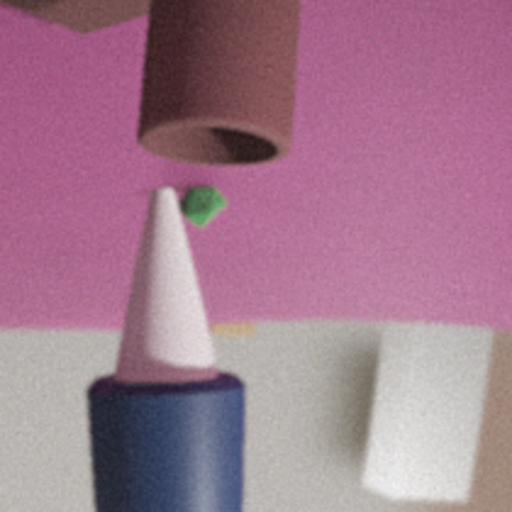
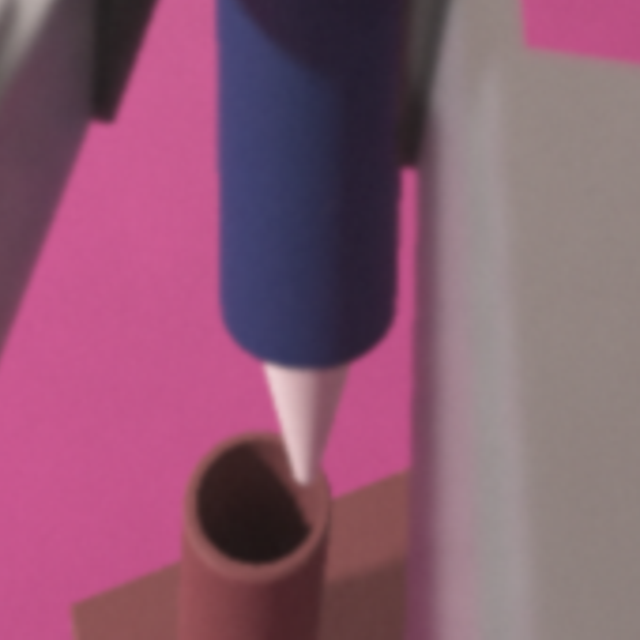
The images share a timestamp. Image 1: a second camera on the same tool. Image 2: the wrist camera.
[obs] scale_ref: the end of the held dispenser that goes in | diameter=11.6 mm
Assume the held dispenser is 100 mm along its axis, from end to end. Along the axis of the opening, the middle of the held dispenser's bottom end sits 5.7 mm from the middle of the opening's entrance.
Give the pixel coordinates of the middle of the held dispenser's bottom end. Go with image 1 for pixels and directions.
[162, 190]

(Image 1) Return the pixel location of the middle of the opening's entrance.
[213, 147]

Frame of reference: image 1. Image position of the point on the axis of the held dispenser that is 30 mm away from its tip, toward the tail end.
[167, 449]

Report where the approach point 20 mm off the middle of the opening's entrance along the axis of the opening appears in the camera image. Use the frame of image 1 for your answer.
[200, 317]

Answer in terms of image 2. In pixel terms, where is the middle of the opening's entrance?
[258, 499]

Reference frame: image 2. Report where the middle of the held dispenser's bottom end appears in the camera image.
[306, 474]

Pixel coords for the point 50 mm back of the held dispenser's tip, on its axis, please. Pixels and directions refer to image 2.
[311, 53]

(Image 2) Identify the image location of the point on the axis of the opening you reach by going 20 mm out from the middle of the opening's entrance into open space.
[267, 366]

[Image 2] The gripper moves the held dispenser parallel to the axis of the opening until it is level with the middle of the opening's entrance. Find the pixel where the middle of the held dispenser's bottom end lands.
[303, 509]

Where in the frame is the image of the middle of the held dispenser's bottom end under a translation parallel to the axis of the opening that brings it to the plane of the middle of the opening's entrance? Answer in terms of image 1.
[165, 144]

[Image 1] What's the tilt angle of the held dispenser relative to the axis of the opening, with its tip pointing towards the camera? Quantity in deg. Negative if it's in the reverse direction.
6

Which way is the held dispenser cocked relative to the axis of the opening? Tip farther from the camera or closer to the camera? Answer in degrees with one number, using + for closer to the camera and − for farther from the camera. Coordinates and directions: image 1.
6

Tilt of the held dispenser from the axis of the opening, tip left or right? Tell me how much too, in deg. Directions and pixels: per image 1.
left, 5 deg

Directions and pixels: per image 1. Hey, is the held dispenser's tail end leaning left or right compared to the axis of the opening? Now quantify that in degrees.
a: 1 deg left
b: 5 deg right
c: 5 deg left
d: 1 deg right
b

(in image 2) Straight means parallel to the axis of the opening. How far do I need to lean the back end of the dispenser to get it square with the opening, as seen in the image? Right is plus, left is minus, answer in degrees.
4°

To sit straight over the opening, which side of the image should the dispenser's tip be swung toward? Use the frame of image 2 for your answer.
Left

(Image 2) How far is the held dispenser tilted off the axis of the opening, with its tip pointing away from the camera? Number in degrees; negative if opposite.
-6
